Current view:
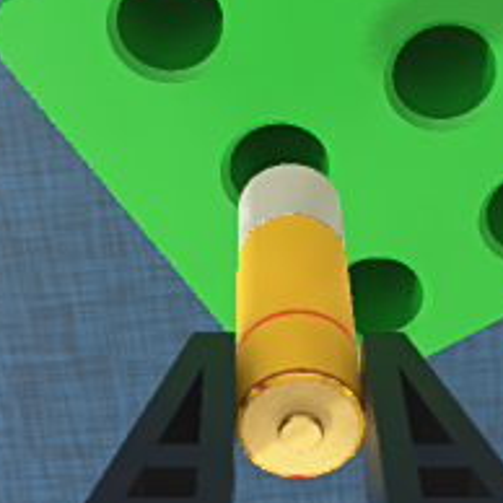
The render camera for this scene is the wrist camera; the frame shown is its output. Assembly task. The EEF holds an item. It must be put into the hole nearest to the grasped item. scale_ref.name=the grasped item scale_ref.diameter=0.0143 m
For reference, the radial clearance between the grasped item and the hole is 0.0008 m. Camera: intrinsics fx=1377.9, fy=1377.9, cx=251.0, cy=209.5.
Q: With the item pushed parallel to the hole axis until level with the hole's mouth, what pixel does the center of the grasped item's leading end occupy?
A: (285, 139)
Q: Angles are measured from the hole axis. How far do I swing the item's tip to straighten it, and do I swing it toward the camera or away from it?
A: 2°, toward the camera
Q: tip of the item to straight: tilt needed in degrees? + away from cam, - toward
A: -2°
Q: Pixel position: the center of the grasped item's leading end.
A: (289, 208)
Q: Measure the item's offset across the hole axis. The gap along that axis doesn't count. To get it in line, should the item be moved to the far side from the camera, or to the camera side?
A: To the far side from the camera, 5.7 mm.
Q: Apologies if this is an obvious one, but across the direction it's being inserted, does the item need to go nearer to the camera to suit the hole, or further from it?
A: further
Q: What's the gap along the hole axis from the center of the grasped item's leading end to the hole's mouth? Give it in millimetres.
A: 20.4 mm
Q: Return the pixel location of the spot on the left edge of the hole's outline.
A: (229, 175)
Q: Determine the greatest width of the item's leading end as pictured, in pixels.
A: 101
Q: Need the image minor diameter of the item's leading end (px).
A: 88
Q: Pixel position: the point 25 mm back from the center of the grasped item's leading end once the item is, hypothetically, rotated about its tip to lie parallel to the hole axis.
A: (295, 311)
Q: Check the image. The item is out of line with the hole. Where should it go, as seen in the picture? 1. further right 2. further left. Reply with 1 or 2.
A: 2
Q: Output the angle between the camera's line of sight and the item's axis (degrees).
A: 29
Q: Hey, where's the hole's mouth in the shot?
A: (279, 172)
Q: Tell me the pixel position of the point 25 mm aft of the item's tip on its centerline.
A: (294, 304)
